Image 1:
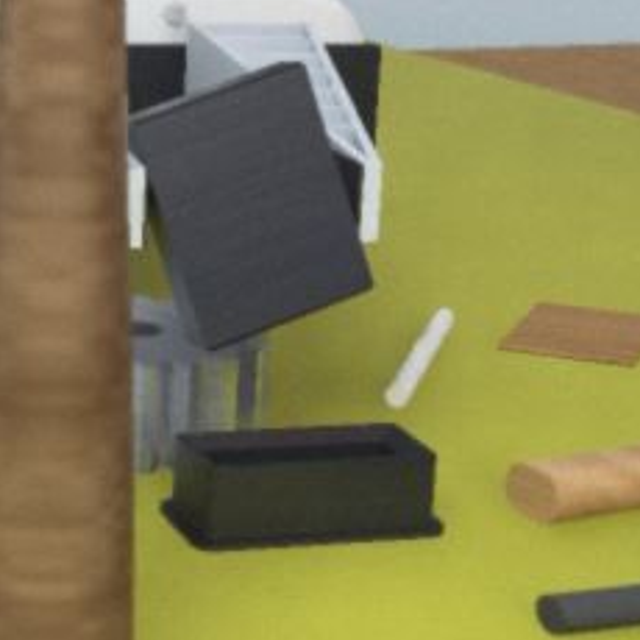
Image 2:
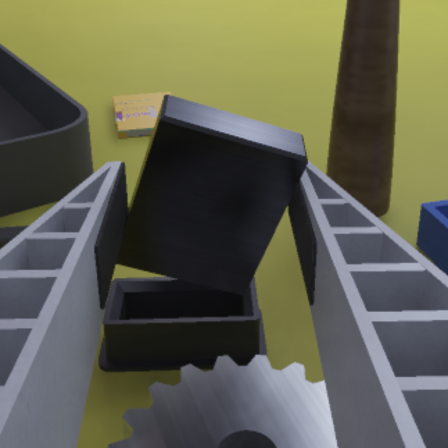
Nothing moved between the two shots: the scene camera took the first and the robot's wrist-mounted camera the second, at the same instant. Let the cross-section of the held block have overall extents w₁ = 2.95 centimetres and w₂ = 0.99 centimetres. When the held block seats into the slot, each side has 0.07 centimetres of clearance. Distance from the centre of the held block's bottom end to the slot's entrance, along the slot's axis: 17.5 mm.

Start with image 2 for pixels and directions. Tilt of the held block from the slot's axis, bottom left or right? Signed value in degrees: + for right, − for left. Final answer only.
-18.0

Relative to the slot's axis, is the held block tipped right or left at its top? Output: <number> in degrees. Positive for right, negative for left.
18.0

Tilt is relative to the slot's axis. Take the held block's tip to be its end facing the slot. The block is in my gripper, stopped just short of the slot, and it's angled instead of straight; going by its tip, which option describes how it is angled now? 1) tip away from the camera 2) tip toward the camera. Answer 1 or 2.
1

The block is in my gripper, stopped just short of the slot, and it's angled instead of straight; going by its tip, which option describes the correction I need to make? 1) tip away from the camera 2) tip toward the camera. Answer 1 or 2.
2

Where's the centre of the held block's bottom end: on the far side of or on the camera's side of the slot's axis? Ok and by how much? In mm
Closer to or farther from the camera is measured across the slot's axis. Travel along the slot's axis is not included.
camera's side, 11.7 mm
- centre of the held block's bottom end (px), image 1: (282, 318)
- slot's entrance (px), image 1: (305, 444)
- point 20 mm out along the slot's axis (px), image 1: (312, 321)
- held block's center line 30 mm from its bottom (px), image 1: (225, 140)
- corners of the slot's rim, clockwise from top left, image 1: (200, 439), (382, 429), (410, 450), (224, 460)
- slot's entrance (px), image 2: (182, 298)
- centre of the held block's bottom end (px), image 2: (180, 266)
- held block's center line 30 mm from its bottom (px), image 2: (222, 159)
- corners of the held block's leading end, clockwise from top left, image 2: (122, 238), (239, 267), (239, 294), (116, 264)
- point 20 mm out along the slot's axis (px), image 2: (179, 229)
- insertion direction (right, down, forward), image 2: [0.01, 0.93, 0.37]
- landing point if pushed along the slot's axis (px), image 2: (183, 329)
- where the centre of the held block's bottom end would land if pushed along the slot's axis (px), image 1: (276, 423)
